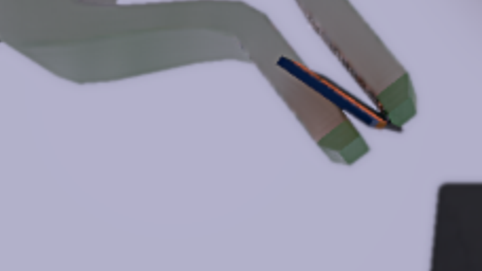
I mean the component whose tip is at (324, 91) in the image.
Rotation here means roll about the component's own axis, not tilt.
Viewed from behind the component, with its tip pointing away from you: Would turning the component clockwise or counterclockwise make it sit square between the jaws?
counterclockwise
